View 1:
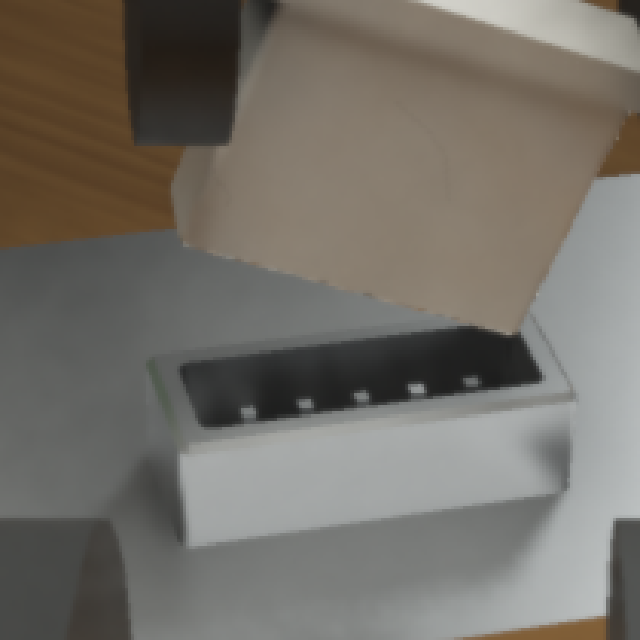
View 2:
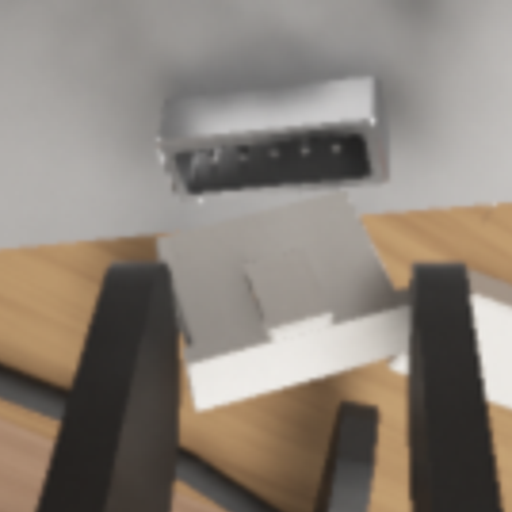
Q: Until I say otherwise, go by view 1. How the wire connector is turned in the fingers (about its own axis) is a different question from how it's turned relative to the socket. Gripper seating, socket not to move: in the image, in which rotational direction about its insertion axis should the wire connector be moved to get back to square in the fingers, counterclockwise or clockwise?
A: Clockwise

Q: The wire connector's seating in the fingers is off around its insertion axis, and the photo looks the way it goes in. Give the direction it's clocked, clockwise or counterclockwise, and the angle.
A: counterclockwise, 2°

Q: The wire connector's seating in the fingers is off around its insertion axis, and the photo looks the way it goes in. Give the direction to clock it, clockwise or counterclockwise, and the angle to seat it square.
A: clockwise, 2°

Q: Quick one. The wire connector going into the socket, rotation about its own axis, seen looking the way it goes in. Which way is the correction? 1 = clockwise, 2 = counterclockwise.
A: 2

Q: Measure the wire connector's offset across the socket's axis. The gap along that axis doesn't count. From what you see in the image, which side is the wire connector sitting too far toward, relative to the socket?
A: The left

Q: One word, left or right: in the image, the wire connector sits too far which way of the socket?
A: left

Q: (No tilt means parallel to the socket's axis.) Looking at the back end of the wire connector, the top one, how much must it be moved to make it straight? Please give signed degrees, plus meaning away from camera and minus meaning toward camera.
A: -5°

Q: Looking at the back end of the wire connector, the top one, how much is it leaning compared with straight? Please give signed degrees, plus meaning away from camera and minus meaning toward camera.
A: +5°

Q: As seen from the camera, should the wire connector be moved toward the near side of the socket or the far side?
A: far

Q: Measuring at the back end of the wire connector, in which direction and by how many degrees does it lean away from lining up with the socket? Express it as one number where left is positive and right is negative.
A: -20°

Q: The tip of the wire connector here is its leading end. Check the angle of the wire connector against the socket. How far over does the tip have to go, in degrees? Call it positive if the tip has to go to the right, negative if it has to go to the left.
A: +20°

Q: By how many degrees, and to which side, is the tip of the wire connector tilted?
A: 20° to the left
